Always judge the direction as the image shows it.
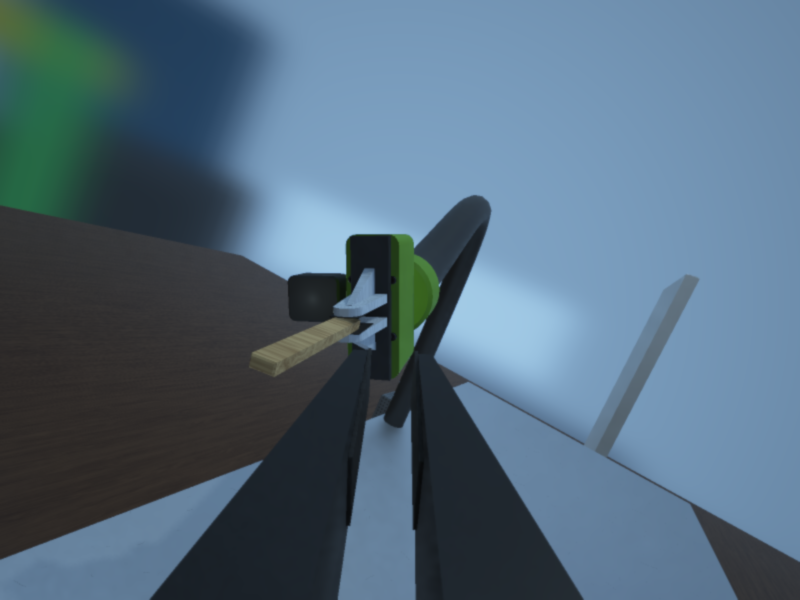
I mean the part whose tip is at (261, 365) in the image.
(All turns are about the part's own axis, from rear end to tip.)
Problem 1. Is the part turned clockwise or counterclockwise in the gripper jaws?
clockwise
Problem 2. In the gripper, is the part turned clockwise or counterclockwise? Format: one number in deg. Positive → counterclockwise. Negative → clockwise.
-16
